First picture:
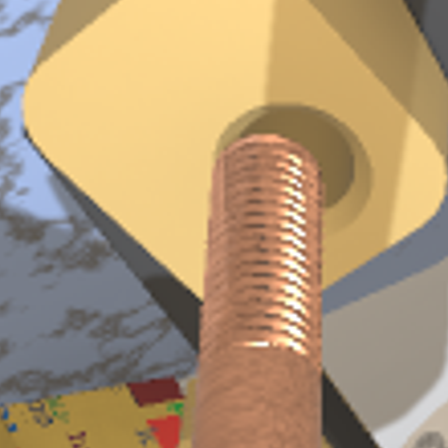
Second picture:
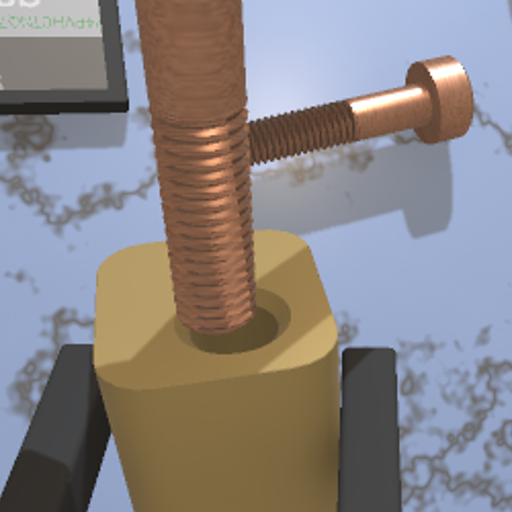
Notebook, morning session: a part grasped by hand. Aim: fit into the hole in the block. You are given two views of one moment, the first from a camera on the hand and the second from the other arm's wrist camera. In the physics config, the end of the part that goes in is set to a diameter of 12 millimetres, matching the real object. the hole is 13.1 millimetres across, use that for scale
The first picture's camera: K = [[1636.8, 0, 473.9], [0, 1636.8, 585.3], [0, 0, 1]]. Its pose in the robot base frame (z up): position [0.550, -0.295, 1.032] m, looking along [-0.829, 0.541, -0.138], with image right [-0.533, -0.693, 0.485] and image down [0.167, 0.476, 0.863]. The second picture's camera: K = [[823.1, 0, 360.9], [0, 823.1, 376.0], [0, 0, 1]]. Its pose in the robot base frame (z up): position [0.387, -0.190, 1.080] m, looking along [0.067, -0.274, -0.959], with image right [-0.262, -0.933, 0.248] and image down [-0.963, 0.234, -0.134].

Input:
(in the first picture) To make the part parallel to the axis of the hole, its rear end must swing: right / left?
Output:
Left
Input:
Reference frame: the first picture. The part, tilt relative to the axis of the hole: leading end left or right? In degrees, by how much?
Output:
5° left
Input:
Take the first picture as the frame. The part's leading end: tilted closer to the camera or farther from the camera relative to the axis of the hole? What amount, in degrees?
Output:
1° closer
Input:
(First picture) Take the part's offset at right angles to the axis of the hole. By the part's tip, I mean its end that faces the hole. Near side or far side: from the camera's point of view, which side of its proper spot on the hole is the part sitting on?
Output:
Far side
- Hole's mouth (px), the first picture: [292, 174]
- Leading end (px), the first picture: [268, 178]
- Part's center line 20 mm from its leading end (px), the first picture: [262, 299]
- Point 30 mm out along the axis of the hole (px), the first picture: [260, 352]
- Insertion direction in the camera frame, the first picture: [0.03, -0.73, 0.68]
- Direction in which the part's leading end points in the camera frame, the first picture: [-0.06, -0.76, 0.65]
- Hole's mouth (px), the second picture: [232, 318]
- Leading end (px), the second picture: [216, 310]
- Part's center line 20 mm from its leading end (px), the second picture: [206, 191]
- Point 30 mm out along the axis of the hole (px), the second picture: [207, 120]
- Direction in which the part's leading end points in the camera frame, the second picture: [-0.05, 0.72, 0.69]
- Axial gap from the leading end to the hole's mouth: 0.6 mm
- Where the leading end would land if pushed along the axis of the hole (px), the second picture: [217, 314]
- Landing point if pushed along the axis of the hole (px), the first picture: [268, 174]
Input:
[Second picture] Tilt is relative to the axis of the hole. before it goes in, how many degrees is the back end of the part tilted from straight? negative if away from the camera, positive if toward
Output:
+5°
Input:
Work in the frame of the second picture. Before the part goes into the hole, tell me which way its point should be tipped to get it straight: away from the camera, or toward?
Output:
Toward
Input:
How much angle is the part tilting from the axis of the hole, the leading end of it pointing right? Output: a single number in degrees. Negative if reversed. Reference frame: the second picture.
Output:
-2
